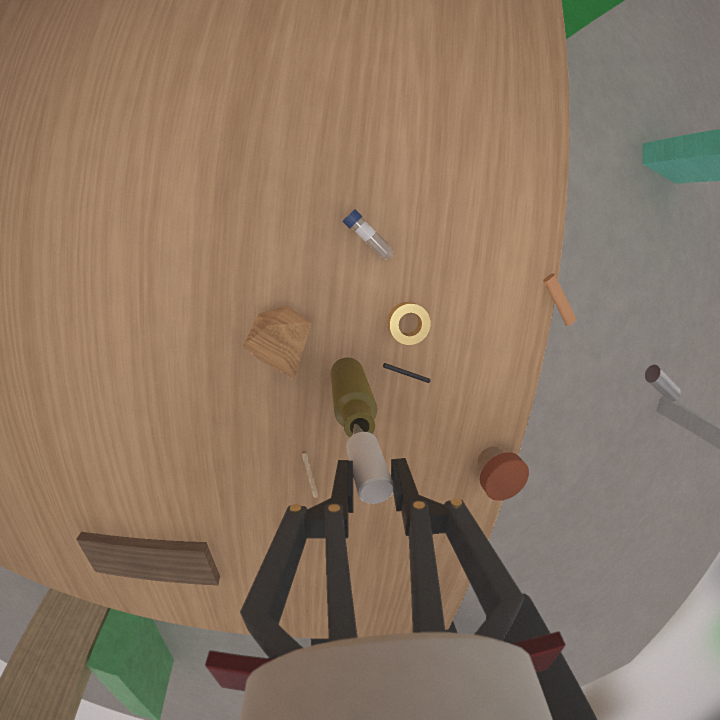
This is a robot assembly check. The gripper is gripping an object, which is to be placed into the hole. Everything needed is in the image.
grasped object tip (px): [355, 425]
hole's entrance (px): [359, 426]
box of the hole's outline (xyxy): [349, 417, 369, 435]
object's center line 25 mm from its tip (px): [363, 451]
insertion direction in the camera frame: [-0.11, -0.28, 0.95]
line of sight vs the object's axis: 35 deg
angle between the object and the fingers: 11 deg
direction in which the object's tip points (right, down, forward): [-0.18, -0.40, 0.90]
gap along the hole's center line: 2.5 mm
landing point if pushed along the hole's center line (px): [355, 423]
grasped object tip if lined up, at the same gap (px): [360, 428]
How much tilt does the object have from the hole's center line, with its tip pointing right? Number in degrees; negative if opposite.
-3
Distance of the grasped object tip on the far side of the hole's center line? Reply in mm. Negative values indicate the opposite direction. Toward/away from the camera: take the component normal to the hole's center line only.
-2.9
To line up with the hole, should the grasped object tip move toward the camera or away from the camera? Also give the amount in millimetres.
away, 2.9 mm
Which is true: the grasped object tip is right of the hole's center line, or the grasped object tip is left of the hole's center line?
left
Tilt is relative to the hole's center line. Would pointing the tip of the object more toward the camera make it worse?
Yes
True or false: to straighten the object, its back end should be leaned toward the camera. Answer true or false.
true
